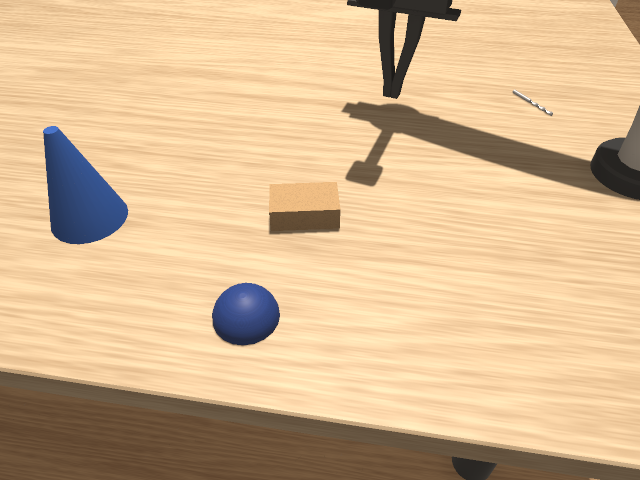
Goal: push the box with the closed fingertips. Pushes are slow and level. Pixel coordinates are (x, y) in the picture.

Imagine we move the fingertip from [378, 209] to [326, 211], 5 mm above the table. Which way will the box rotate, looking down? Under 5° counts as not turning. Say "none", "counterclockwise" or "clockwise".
none
